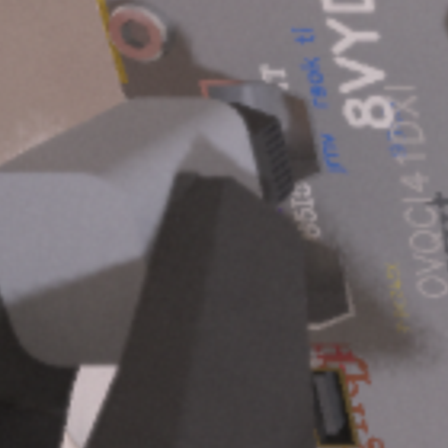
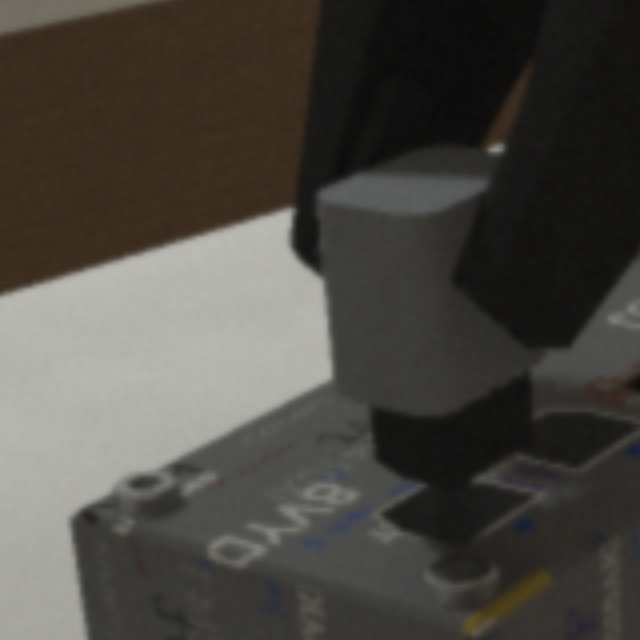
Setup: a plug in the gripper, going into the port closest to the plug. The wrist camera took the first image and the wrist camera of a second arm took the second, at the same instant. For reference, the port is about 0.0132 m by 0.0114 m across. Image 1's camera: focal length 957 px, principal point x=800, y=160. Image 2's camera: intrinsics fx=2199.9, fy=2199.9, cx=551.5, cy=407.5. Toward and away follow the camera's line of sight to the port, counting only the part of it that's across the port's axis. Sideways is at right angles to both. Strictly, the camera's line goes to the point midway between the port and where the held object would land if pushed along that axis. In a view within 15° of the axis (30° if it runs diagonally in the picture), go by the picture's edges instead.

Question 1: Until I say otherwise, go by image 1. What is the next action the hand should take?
It's lined up and straight, so guide it straight in.
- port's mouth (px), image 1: x=265, y=136
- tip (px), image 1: x=240, y=154
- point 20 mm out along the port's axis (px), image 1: x=164, y=208
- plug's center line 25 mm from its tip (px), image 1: x=92, y=258
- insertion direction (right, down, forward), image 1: [0.00, -0.39, 0.92]
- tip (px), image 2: x=448, y=456
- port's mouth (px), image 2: x=452, y=508
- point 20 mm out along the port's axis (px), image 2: x=438, y=316
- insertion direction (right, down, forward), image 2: [0.05, 0.92, 0.38]
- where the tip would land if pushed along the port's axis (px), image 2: x=452, y=509
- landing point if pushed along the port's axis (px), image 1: x=265, y=136
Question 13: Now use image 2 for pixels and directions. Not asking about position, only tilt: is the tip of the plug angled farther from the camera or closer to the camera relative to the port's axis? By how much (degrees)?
0°
